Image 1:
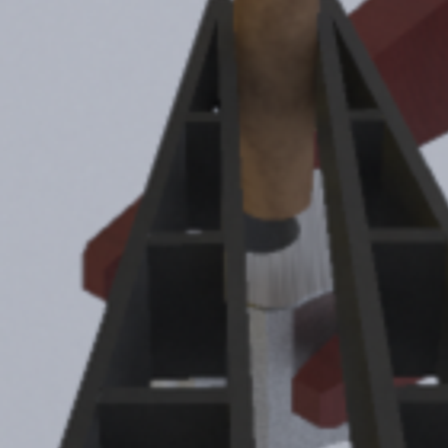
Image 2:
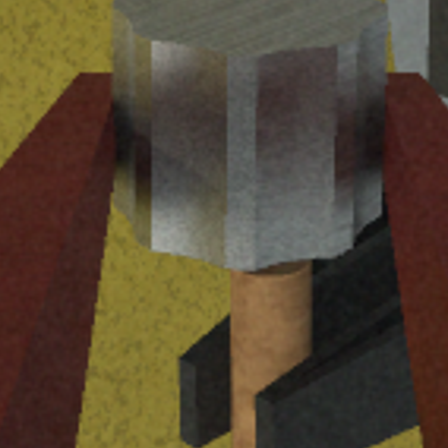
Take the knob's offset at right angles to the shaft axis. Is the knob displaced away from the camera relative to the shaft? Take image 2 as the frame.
No
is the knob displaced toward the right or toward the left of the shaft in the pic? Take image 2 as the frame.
toward the left
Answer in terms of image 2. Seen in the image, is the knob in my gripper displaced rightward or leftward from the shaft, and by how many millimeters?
Leftward, 2.2 mm
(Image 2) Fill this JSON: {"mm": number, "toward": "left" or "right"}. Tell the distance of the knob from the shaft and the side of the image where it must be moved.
{"mm": 2.2, "toward": "right"}
